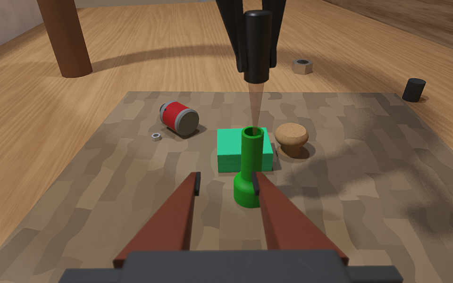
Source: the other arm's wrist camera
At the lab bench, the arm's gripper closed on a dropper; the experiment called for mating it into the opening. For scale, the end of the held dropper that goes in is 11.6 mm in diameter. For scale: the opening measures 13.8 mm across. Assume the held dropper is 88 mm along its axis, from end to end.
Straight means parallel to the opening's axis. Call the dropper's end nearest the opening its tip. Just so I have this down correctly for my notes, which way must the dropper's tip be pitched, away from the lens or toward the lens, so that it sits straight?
Away
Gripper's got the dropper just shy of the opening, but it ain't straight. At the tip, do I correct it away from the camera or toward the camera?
Away
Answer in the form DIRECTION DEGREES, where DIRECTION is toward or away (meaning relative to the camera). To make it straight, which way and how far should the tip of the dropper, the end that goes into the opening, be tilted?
away 2
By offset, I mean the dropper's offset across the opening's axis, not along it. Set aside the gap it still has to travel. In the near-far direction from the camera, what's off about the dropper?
It's too near the camera.
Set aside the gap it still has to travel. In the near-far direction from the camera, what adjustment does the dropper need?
Move it farther from the camera.
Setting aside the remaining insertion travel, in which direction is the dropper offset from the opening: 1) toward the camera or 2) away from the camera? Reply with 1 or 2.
1
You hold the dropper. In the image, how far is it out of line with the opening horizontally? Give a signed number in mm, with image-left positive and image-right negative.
-1.8 mm
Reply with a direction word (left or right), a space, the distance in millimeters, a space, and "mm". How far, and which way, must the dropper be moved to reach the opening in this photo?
left 1.8 mm
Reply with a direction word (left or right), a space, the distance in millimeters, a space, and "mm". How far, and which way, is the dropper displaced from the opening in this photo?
right 1.8 mm
